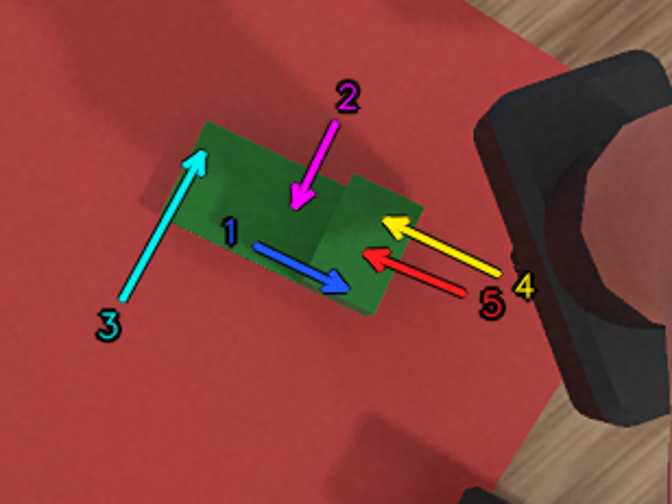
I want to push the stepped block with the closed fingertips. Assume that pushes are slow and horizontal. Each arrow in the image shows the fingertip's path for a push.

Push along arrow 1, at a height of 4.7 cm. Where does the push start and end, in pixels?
From [256, 246] to [344, 288]

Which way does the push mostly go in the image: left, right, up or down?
right

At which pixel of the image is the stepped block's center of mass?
[325, 233]

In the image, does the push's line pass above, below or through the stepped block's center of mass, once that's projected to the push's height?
Below it

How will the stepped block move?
It slides, and turns counterclockwise by about 30° (seen from above).
